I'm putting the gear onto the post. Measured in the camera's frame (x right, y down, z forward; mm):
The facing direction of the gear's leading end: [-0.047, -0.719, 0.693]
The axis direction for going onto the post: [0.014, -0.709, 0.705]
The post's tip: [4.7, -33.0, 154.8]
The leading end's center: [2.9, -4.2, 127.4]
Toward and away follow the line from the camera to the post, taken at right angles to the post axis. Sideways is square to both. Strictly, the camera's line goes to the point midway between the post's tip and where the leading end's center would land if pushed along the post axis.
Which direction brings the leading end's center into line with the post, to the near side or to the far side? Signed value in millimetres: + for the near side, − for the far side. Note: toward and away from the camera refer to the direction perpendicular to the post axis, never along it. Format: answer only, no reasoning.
0.9
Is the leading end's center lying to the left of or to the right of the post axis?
Left
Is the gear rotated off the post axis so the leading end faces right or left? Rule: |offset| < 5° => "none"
none
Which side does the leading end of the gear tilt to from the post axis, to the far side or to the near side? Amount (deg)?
1° to the near side
